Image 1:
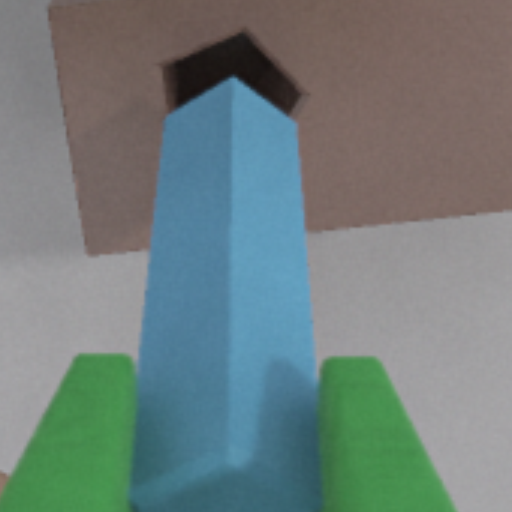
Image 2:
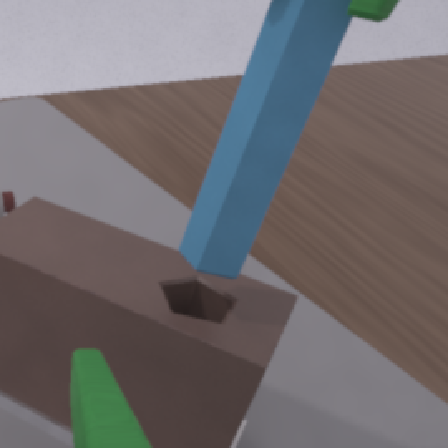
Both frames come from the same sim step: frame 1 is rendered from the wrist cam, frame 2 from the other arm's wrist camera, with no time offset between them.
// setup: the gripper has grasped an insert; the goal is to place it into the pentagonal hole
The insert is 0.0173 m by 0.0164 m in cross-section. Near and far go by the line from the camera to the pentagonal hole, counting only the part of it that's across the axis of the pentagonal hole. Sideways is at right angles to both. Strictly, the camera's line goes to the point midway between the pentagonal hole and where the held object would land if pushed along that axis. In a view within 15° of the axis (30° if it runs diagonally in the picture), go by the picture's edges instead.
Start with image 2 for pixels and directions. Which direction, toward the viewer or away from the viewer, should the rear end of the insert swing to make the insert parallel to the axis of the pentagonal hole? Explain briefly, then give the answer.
If it were straight, the insert would be seen about 61° from end-on
It's seen about 68° from end-on
Its rear end leans 68 - 61 = 7° away from the viewer, so its tip points toward the viewer
Answer: toward
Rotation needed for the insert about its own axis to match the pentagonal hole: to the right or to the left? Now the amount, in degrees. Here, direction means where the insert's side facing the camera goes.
9° left
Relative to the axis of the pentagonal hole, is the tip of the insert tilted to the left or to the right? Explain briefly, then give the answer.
Tip at (209, 264)
50 mm back along its center line: (290, 69)
If it were straight, that would be at (275, 70)
The difference has a component of 14.0 px to the right
At about 4.79 px/mm, that's 14.0 / 4.79 = 2.9 mm
Its rear end leans asin(2.9 / 50) = 3° that way, so its tip points to the left
Answer: left
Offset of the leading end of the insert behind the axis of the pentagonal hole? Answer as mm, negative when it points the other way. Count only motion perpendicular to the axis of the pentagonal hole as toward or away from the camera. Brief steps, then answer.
Image 2: tip at (209, 264), pentagonal hole at (197, 298)
Image 1: tip at (229, 134), pentagonal hole at (227, 104)
Let g be the gap along the axis, d the offset away from image 2's camera, and s the offset to the right in image 2
s ≈ 0.1 mm
In image 2 it looks 9.4 mm out along the axis: 0.84 g + 0.54 d = 9.4
In image 1 it looks 4.1 mm out along the axis: 0.3 g + 0.93 d + 0.21 s = 4.1
Solving: g = 10.6 mm, d = 1.0 mm
Answer: 1.0
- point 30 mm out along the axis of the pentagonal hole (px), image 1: (231, 178)
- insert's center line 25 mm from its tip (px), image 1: (228, 229)
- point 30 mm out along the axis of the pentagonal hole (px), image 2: (231, 199)
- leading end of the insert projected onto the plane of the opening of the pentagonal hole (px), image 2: (199, 296)
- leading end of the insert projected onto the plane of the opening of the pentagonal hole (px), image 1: (228, 111)
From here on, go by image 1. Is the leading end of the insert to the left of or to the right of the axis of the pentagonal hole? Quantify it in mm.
0.1 mm right
